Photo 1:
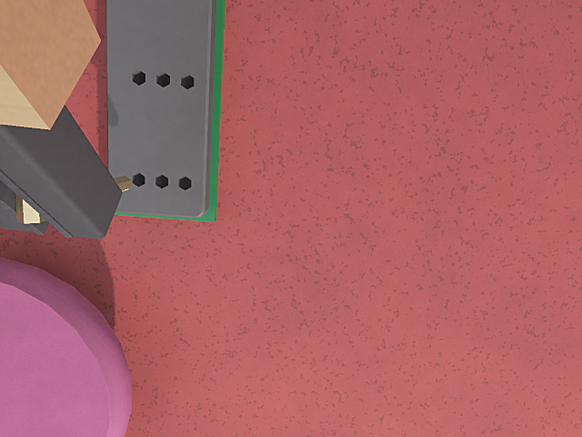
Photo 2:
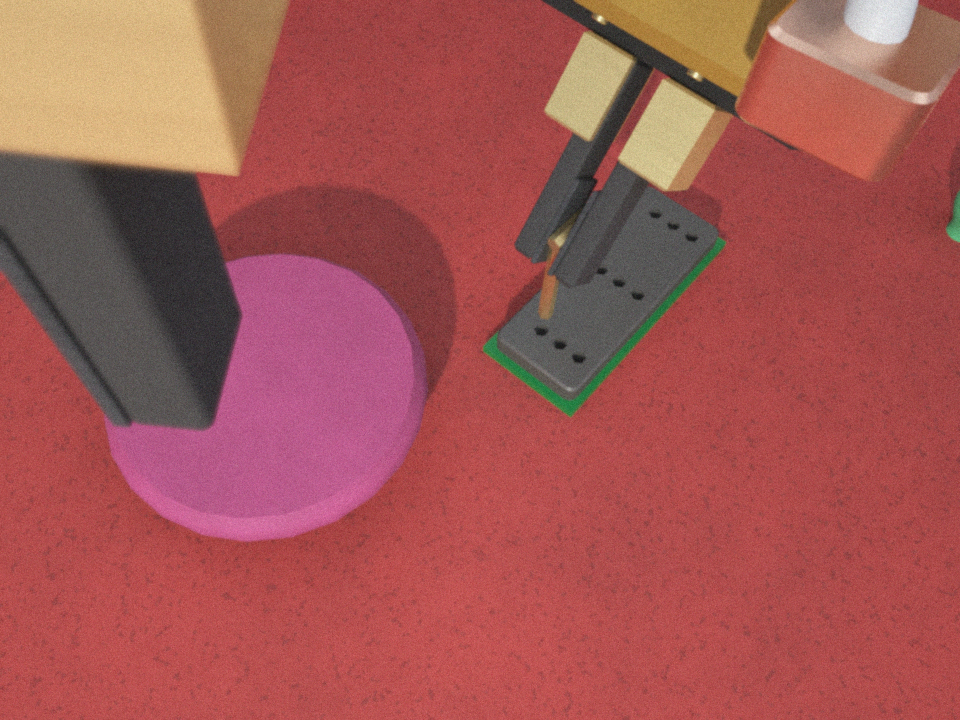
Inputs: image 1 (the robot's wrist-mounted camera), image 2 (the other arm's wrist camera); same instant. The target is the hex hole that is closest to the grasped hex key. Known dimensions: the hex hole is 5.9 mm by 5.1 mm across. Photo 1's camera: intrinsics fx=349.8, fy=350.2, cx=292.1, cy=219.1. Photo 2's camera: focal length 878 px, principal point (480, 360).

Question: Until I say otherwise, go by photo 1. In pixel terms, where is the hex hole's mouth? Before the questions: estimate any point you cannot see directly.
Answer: (138, 179)
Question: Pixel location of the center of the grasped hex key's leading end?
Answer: (125, 183)
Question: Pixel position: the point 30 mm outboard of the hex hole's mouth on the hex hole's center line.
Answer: (98, 185)
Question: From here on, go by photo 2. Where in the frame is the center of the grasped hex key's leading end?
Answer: (545, 313)
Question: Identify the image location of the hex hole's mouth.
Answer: (541, 330)
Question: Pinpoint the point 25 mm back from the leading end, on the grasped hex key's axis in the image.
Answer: (551, 279)
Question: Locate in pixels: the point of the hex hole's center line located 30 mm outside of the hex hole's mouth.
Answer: (548, 287)
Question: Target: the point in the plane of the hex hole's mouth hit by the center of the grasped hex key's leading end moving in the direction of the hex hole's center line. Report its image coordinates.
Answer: (542, 331)
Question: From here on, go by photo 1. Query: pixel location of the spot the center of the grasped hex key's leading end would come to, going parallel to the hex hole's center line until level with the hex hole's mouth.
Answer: (140, 180)
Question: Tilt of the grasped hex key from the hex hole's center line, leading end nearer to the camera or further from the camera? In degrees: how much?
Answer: 1° further
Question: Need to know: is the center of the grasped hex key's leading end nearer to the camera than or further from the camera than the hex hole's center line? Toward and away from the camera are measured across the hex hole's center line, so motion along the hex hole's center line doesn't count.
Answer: Nearer
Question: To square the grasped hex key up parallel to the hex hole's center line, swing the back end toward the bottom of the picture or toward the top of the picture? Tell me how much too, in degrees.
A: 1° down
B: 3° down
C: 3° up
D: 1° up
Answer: C
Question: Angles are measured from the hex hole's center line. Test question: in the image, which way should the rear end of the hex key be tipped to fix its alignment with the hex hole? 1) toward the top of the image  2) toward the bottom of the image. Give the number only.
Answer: 1
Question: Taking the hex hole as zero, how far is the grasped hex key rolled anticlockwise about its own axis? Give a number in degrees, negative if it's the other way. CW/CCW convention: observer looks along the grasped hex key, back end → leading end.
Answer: -2
